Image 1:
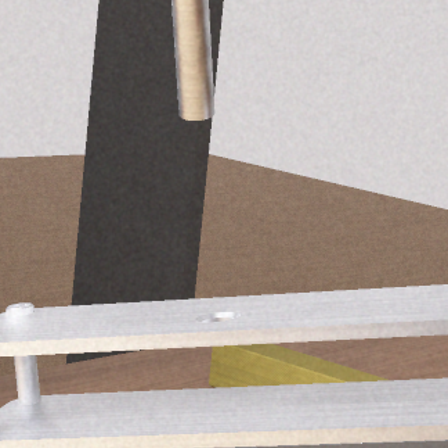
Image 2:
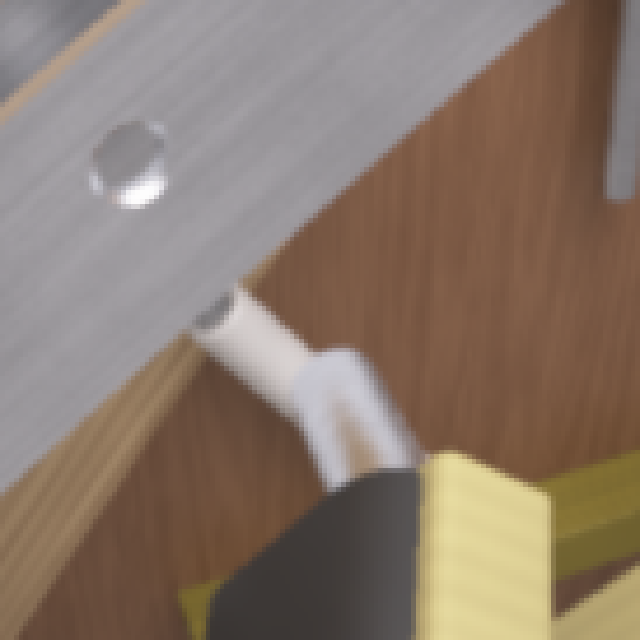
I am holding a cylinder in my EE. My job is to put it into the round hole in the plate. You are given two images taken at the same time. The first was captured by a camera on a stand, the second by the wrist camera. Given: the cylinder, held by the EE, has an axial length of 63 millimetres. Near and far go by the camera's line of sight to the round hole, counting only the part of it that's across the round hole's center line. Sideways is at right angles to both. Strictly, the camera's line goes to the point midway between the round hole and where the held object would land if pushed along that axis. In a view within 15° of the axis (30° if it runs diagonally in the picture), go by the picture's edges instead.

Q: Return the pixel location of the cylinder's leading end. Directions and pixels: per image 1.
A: [196, 113]

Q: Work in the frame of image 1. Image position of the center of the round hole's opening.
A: [217, 317]

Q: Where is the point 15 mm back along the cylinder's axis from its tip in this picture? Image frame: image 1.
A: [192, 46]

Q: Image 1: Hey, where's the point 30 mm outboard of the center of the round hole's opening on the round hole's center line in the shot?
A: [203, 174]

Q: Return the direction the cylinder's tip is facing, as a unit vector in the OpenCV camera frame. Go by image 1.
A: [0.04, 0.92, 0.39]

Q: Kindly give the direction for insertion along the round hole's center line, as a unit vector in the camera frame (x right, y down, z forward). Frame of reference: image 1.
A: [0.10, 0.99, 0.04]

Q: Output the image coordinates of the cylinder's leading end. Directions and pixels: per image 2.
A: [336, 392]

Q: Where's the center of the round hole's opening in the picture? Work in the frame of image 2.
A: [133, 163]

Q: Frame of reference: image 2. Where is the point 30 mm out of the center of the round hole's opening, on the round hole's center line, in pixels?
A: [264, 312]

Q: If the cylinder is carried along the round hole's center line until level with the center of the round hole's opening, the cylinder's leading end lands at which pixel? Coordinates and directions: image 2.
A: [133, 163]

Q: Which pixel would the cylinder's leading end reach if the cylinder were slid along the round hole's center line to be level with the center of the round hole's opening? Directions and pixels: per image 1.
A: [217, 317]

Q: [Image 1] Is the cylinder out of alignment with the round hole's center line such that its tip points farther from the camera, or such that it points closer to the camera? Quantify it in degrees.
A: 21° farther

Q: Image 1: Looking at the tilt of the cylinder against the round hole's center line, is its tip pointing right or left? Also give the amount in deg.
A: 2° left

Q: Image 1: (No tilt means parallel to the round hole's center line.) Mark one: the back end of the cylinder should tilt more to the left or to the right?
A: left
